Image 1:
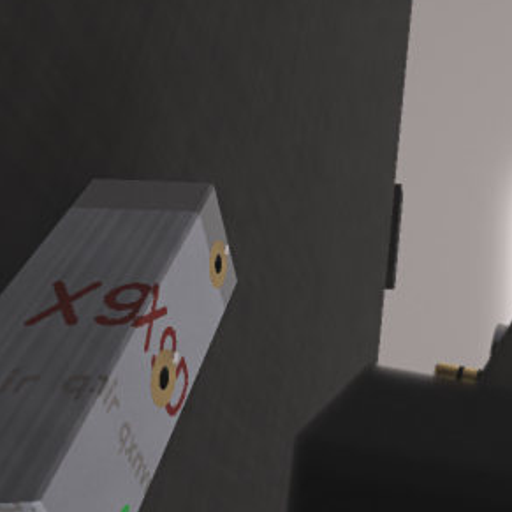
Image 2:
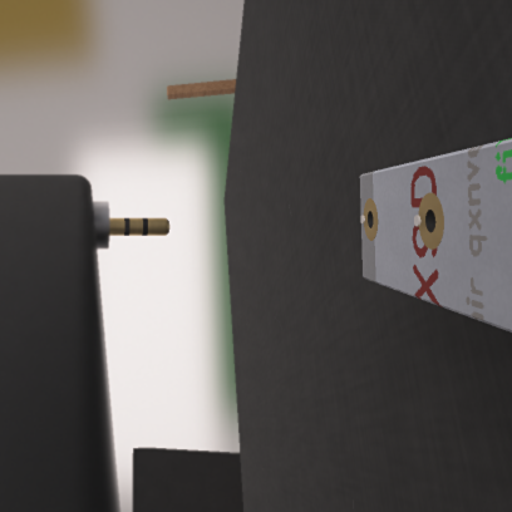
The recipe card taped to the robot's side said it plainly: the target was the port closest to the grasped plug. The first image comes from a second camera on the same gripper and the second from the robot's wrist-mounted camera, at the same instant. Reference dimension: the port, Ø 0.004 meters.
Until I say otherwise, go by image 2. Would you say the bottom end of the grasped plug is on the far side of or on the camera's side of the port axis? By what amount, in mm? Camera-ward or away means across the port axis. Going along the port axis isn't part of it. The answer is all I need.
2 mm to the far side

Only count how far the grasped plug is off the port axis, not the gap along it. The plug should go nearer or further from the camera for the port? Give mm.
Nearer, 2 mm.

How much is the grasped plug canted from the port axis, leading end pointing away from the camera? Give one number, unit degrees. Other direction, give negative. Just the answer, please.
+12.8

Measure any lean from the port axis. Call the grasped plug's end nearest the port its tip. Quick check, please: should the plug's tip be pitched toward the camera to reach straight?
Yes

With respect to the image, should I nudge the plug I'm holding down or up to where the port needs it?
down

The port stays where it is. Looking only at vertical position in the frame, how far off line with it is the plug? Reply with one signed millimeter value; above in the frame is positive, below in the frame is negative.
+1 mm
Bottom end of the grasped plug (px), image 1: [435, 371]
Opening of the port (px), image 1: [163, 378]
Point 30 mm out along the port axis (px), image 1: [351, 376]
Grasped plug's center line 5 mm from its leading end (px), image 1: [462, 376]
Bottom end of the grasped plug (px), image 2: [168, 226]
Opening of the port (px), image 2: [430, 221]
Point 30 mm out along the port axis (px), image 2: [246, 227]
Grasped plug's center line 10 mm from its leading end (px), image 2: [117, 226]
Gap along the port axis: 44 mm
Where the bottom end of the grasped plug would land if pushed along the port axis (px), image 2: [426, 217]
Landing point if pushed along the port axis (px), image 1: [168, 373]

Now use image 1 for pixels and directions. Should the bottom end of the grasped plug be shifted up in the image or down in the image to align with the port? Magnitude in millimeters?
1 mm down

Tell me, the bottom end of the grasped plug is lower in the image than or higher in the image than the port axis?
Higher
